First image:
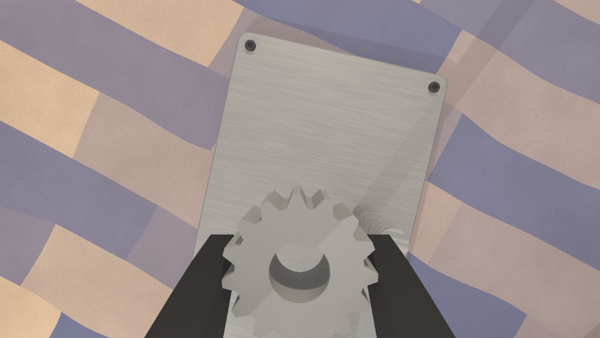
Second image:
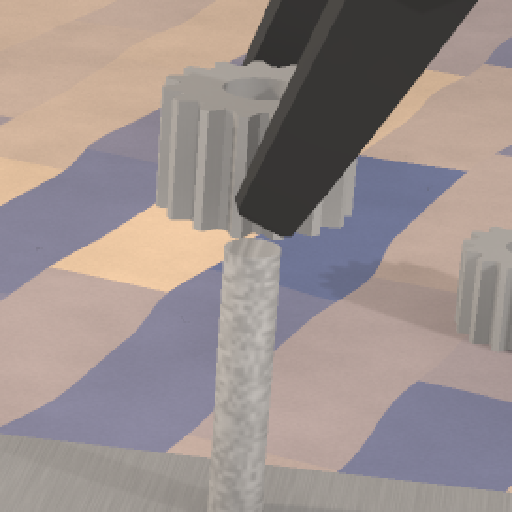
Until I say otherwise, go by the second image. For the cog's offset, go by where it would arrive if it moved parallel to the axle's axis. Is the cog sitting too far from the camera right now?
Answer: No
